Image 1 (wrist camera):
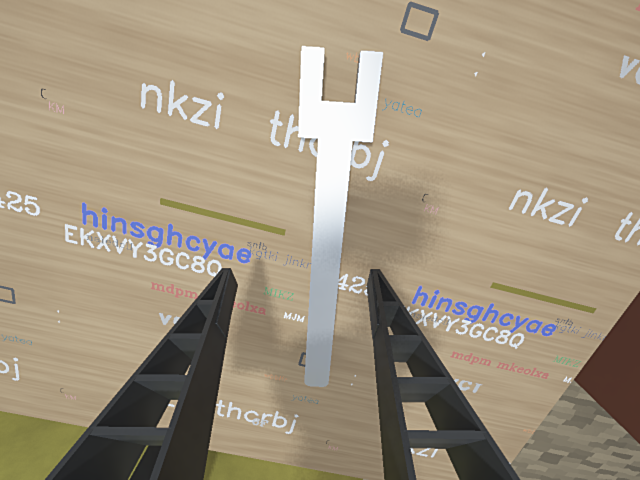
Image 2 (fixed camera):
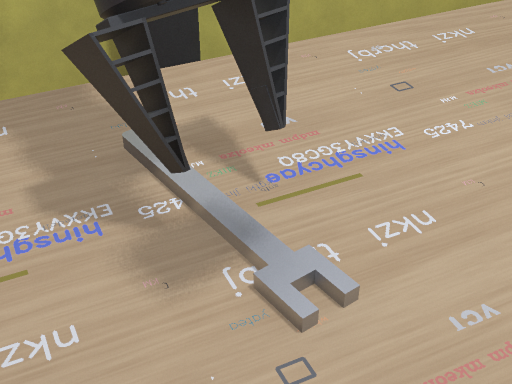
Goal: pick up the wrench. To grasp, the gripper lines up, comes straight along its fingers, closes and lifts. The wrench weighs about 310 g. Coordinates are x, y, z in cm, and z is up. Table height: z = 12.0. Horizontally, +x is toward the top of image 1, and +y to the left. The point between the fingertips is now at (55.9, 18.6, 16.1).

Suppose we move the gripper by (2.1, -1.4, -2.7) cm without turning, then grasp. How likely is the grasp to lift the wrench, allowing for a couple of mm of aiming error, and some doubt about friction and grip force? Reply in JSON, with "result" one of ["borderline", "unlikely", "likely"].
{"result": "borderline"}
